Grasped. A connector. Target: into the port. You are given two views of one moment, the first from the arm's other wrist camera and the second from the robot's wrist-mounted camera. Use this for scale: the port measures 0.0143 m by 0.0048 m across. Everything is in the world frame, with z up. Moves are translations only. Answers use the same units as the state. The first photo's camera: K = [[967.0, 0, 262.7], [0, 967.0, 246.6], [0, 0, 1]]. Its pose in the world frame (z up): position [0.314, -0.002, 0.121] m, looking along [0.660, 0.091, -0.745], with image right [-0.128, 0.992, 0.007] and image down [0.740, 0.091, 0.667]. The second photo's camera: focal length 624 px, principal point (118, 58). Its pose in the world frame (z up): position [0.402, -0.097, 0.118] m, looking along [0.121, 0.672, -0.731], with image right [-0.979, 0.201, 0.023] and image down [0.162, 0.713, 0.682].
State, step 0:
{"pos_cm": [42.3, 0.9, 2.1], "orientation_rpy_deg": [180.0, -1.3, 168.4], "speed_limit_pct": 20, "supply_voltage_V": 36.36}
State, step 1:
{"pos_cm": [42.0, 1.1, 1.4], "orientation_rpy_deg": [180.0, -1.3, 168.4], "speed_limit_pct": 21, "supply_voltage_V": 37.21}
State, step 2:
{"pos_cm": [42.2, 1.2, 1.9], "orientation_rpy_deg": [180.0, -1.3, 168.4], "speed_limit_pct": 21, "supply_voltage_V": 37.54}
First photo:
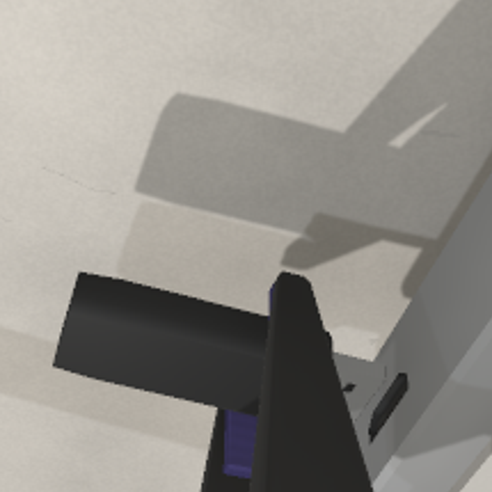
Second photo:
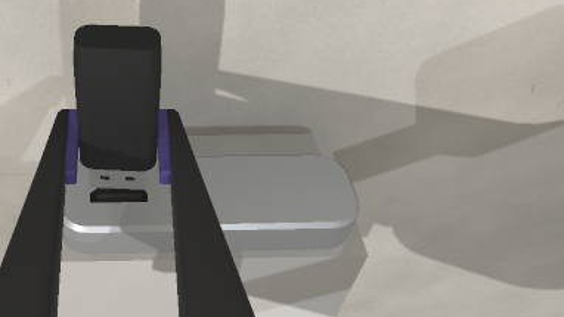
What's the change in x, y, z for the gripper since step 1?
[0.2, 0.1, 0.5]
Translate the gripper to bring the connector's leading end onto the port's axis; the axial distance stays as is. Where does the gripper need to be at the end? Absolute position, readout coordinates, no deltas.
[42.2, 1.2, 2.1]
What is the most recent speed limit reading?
21%
